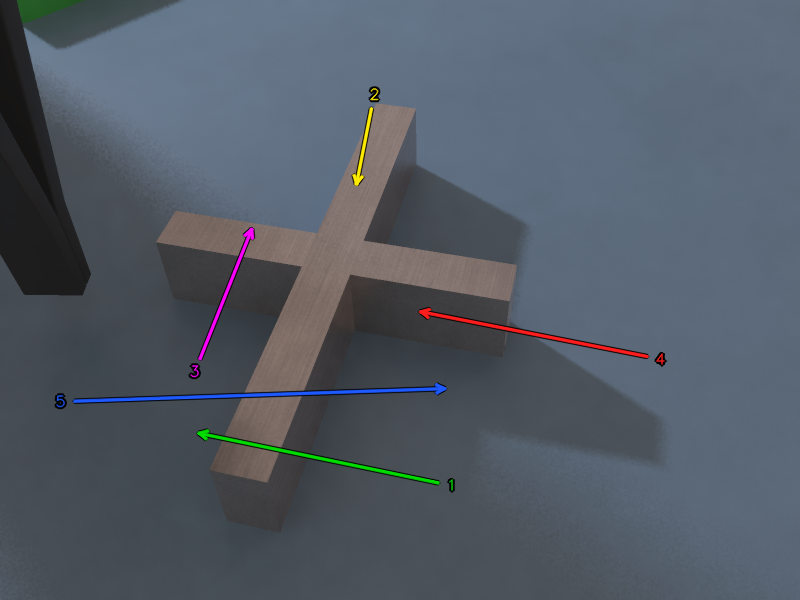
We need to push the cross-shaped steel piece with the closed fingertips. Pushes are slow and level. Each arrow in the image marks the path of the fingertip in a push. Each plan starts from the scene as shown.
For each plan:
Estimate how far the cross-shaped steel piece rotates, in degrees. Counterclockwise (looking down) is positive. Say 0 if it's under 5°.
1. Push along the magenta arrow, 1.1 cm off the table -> -26
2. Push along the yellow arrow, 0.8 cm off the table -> 0
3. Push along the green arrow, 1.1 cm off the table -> -24
